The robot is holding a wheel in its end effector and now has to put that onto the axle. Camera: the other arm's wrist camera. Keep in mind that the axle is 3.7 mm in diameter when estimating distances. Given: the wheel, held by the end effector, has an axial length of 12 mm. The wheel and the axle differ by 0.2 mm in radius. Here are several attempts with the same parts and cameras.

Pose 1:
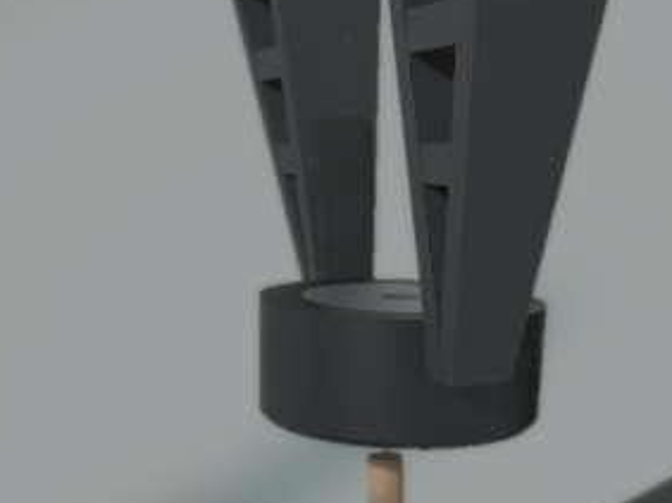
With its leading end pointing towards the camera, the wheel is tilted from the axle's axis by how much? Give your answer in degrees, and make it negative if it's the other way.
0

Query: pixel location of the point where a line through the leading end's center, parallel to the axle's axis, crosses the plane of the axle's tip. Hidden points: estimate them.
(398,458)

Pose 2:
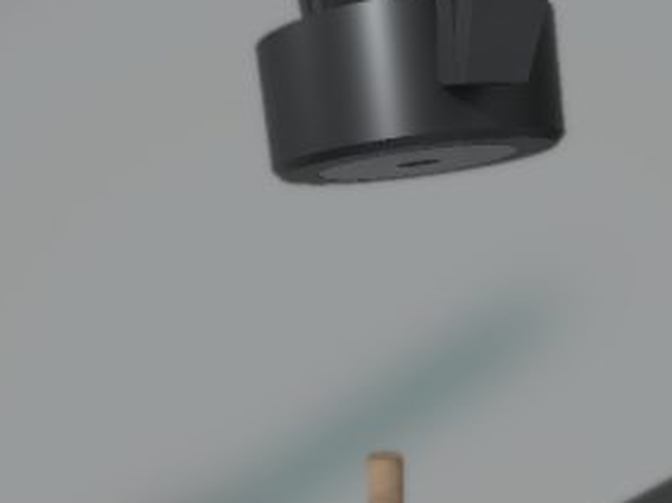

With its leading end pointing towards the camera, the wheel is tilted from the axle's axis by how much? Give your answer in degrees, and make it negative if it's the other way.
+8

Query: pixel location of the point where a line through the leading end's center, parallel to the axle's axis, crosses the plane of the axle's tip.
(421,454)

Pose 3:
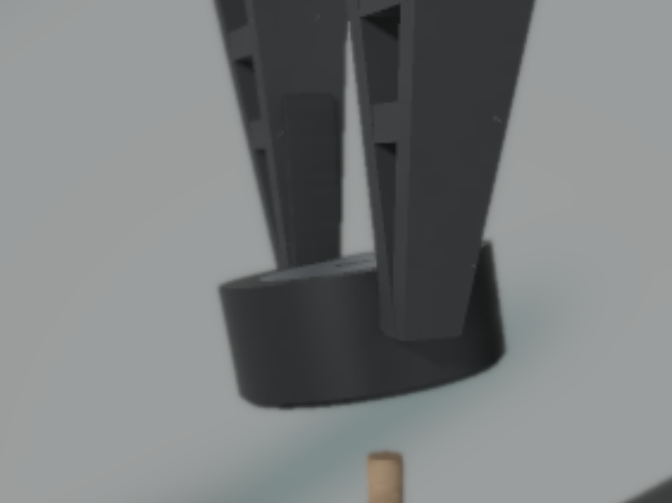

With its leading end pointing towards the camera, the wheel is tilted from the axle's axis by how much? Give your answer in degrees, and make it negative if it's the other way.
+2

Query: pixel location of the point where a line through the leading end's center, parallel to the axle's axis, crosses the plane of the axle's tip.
(375,446)

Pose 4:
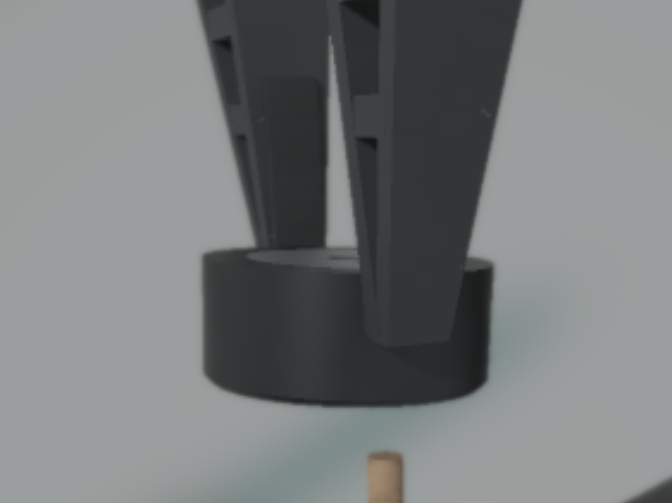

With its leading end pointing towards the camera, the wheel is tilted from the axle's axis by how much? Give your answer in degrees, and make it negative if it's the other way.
+1

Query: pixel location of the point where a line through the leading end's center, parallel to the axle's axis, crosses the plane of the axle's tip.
(348,461)

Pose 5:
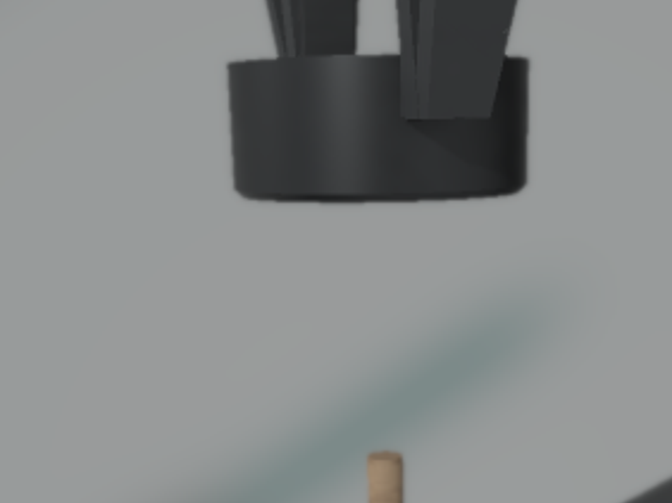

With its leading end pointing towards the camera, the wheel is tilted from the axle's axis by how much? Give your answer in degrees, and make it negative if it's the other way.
0

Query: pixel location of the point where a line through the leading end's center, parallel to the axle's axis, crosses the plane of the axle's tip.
(385,455)
